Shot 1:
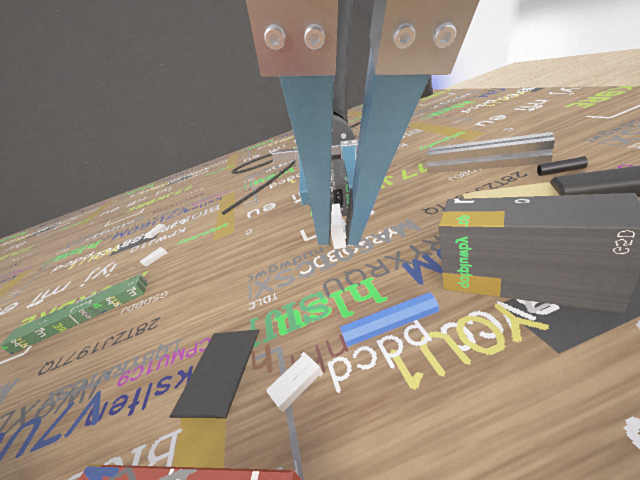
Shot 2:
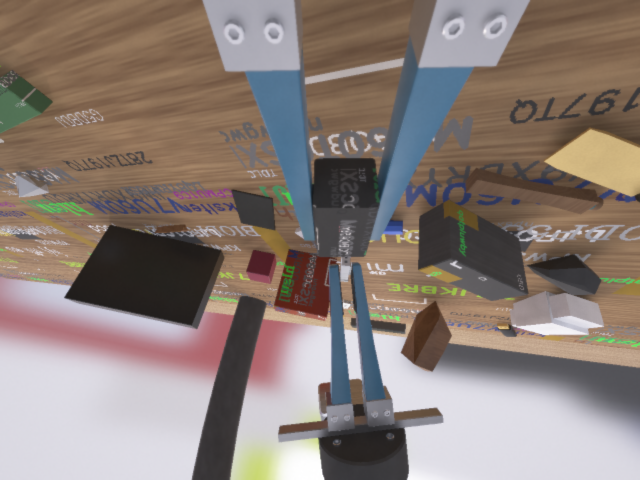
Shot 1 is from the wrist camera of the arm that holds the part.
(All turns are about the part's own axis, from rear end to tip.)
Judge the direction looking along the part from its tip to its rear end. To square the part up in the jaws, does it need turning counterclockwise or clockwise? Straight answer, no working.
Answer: counterclockwise
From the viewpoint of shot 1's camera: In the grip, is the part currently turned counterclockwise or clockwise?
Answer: counterclockwise
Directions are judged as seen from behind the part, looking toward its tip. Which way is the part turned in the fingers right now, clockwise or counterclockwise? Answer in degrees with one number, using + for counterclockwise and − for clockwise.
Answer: 11
